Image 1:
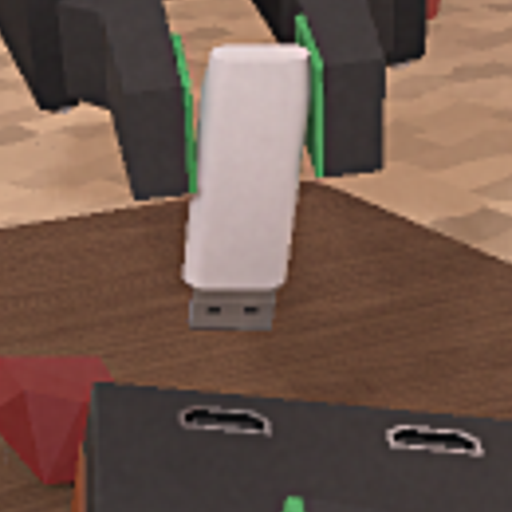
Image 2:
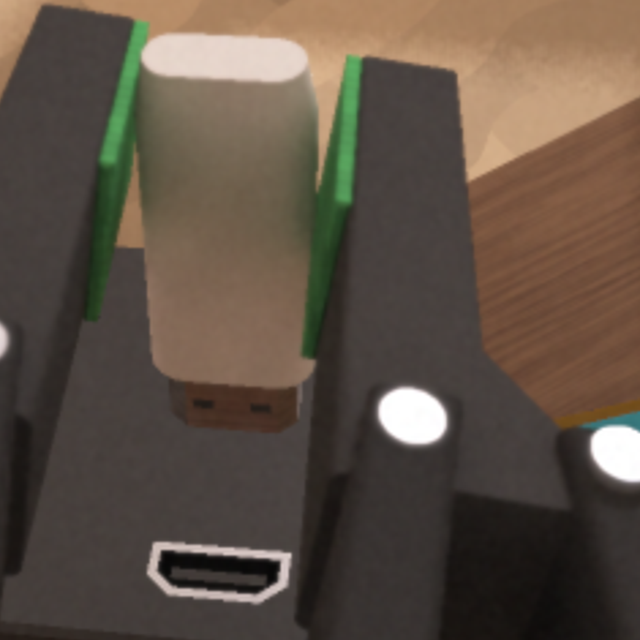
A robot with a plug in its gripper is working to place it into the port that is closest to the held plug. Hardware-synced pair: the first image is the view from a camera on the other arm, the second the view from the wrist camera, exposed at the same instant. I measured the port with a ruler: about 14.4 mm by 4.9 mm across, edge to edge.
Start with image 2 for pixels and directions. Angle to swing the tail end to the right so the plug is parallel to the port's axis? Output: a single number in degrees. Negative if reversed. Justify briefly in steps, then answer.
Tip at [234, 414]
50 mm back along its center line: [224, 62]
If it were straight, that would be at [185, 58]
The difference has a component of 37.6 px to the right
At about 10.97 px/mm, that's 37.6 / 10.97 = 3.4 mm
Its tail end leans asin(3.4 / 50) = 4° that way, so its tip points to the left
Answer: -4
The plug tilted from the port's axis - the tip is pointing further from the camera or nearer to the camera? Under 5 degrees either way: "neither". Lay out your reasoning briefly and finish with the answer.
Tip at [234, 414]
50 mm back along its center line: [224, 62]
If it were straight, that would be at [185, 58]
The difference has a component of 8.1 px nearer to the camera
At about 6.81 px/mm, that's 8.1 / 6.81 = 1.2 mm
Its tail end leans asin(1.2 / 50) = 1° that way, so its tip points further from the camera
Answer: neither
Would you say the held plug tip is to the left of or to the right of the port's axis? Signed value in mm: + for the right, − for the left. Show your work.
Tip at [234, 414], port at [217, 572]
Gap along the axis ≈ 23.4 mm
Pushed straight in, it lands at [252, 544]
Its miss has a component of 38.9 px to the right
Scale that way ≈ 8.54 px/mm
Offset = 38.9 / 8.54 = 4.6 mm
Answer: 4.6
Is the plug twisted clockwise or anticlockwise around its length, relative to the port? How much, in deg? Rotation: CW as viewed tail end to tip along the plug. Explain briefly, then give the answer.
Across its tip, its midline runs from [171, 409] to [298, 420]
Matched to the port, that would run from [171, 407] to [298, 422]
So it's rolled about 2° anticlockwise
Answer: Anticlockwise, 2 degrees
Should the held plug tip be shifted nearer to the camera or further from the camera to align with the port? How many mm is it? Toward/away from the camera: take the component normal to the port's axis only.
Nearer, 3.1 mm
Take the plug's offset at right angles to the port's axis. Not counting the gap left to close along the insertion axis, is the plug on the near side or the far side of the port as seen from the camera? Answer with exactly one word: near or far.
far
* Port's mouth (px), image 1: [224, 419]
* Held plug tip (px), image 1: [228, 324]
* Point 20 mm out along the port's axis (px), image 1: [243, 329]
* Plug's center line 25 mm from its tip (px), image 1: [243, 197]
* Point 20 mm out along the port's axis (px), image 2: [200, 463]
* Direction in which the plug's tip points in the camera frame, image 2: [0.04, 0.79, 0.62]
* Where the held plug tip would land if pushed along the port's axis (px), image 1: [206, 431]
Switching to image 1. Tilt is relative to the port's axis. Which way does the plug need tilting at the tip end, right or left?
Left
